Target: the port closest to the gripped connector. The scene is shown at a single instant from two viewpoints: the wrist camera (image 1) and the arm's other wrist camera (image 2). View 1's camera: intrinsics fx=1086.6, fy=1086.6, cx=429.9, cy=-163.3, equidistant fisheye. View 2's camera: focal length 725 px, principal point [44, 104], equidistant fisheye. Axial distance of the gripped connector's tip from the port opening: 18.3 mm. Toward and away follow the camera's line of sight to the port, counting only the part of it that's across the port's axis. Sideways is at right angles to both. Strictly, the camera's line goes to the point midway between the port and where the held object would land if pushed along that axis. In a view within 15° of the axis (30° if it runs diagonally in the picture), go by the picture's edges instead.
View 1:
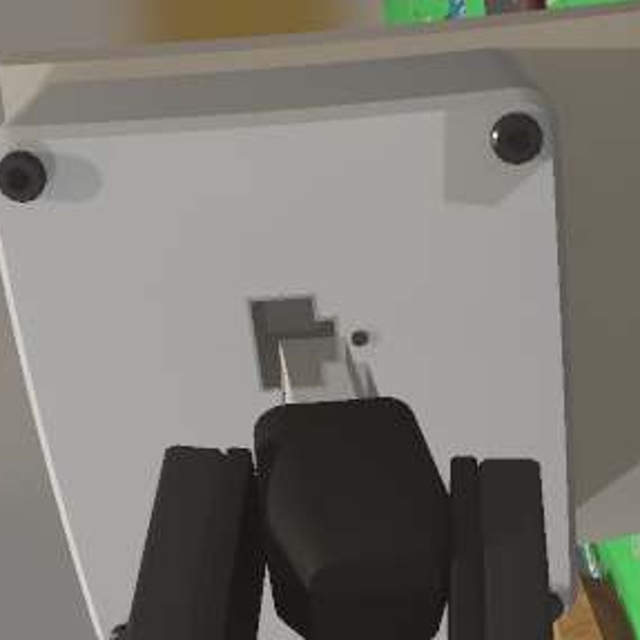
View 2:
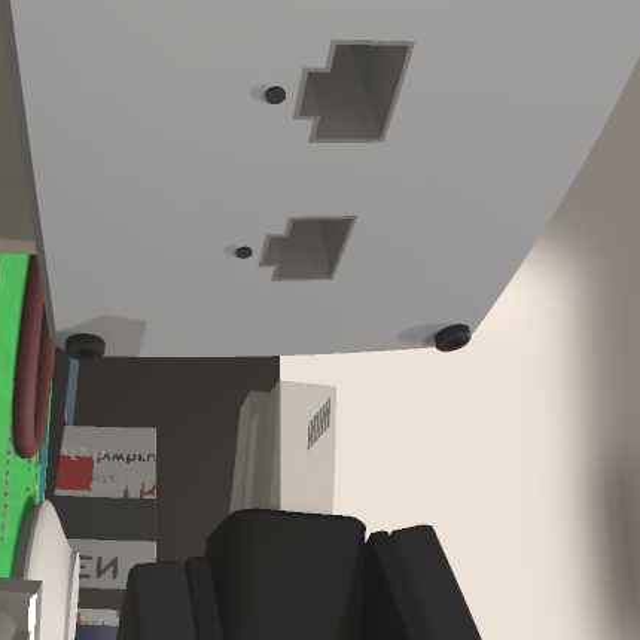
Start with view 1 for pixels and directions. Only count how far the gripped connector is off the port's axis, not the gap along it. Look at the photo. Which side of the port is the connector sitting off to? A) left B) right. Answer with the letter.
B
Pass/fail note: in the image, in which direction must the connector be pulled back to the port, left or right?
Left
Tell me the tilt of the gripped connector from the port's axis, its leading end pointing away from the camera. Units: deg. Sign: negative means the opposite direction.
1
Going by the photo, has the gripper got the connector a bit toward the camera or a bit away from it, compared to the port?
A bit toward the camera, 5.2 mm.
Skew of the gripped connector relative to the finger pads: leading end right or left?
Left
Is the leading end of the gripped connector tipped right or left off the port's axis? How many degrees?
7° left
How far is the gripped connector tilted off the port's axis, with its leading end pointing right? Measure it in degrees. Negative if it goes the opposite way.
-7
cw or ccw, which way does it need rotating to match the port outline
ccw
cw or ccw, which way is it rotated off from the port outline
cw
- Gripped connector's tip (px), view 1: [313, 385]
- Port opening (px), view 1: [287, 344]
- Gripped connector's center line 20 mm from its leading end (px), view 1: [343, 495]
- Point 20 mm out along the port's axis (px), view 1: [283, 433]
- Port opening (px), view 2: [312, 250]
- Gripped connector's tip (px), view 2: [291, 403]
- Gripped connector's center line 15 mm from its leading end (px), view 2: [283, 529]
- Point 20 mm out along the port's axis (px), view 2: [334, 399]
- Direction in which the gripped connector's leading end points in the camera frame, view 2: [0.21, -0.67, 0.71]
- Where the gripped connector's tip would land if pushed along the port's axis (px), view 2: [277, 272]
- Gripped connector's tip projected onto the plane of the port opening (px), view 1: [312, 307]
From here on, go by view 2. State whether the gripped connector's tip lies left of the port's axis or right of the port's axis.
Left
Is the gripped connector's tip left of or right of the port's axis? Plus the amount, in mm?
4.8 mm left
